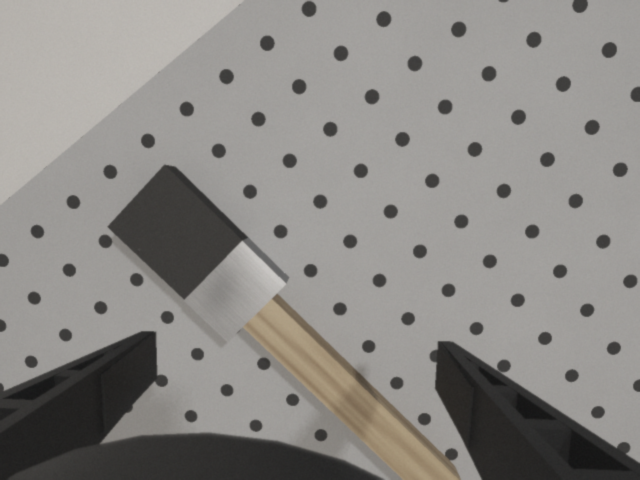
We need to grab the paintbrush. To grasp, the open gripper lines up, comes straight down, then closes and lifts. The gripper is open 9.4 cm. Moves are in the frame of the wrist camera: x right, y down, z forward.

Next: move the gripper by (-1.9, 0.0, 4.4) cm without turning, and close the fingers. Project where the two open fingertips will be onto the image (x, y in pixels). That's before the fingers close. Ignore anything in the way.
(156, 326) and (363, 332)

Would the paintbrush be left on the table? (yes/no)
no
